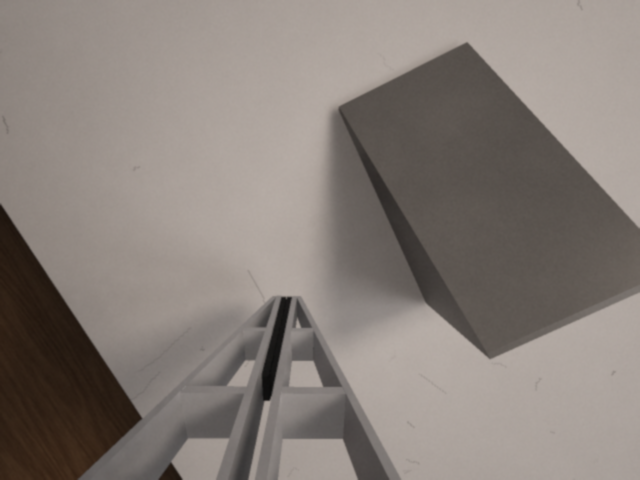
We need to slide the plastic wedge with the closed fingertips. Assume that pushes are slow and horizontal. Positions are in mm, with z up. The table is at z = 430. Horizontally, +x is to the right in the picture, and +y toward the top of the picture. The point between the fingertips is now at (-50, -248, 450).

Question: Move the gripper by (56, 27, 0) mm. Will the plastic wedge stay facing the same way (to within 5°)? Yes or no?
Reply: Yes

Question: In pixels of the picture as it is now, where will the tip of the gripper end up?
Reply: (452, 227)

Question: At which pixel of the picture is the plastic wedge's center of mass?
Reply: (476, 210)

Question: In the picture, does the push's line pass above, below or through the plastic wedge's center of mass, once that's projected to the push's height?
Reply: Through it
